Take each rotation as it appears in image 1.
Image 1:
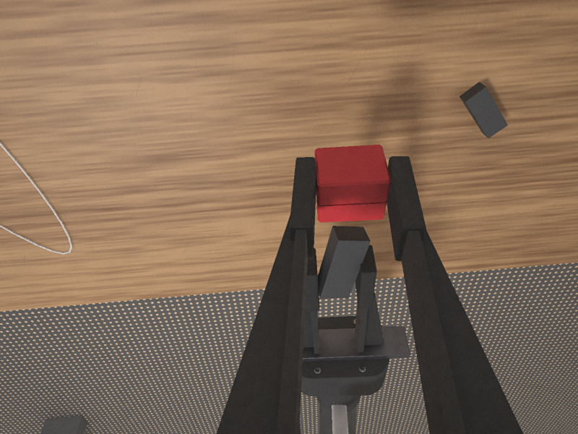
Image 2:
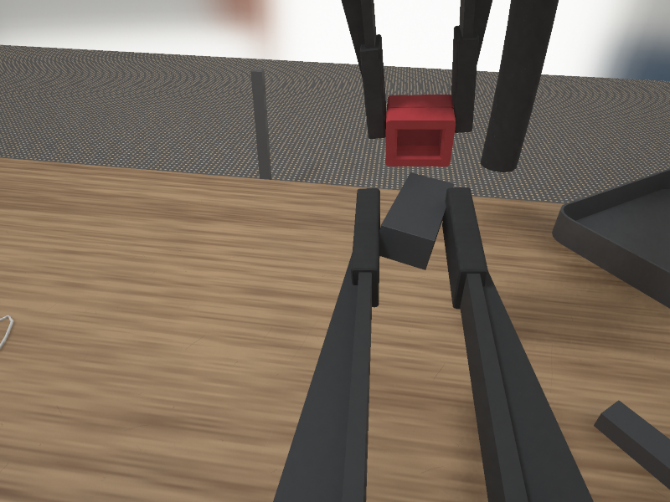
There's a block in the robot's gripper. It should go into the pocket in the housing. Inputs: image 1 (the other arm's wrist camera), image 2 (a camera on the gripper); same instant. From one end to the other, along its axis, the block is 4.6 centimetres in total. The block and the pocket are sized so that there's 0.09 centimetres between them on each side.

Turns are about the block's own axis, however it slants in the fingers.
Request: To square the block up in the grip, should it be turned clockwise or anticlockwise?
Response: Clockwise
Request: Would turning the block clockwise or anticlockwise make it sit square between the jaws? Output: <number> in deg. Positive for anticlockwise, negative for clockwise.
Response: -10
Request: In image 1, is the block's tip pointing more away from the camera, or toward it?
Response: Toward
